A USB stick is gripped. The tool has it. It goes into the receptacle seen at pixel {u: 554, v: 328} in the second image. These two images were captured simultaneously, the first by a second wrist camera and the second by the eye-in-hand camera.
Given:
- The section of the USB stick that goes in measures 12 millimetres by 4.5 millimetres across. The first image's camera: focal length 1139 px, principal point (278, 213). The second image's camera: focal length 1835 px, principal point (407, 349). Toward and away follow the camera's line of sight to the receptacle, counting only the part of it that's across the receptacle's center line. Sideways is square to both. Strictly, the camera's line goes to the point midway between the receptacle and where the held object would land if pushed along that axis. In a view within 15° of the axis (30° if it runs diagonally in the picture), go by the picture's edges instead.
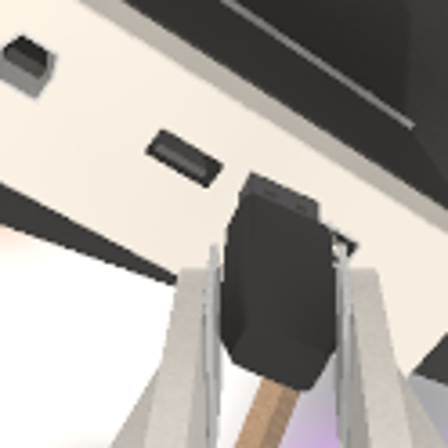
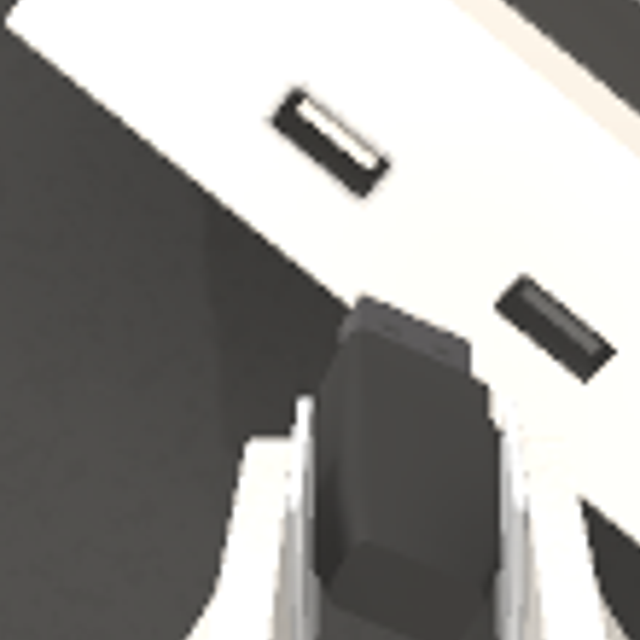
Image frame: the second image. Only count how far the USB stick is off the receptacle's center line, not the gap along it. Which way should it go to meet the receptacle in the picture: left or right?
Right

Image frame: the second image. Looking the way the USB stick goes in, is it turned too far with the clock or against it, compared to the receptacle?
Against it

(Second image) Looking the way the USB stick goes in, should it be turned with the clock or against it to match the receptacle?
With it

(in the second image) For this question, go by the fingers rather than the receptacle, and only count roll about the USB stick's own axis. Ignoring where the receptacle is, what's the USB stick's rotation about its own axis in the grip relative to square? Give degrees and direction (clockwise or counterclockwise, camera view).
26° clockwise

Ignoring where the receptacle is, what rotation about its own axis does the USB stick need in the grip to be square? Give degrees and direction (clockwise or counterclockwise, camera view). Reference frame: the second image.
26° counterclockwise

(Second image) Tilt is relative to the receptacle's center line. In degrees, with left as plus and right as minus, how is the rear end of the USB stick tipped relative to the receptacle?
-13°
